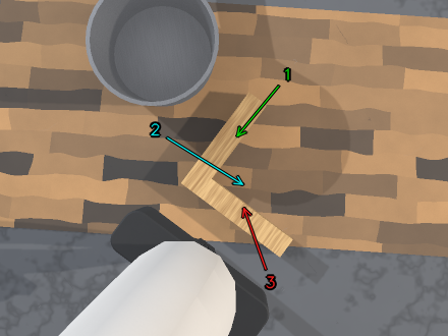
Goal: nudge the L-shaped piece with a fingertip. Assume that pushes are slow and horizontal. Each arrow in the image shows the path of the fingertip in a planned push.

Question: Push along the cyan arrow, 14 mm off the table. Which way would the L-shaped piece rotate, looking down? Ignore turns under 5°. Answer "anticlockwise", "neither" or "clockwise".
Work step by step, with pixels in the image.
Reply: The push goes from [167, 137] to [242, 184].
In the image, it goes mostly right.
The center of mass is at [234, 178].
The push's line passes through the center of mass.
Pushing right, through the center of mass, slides it with almost no turn.
Answer: neither
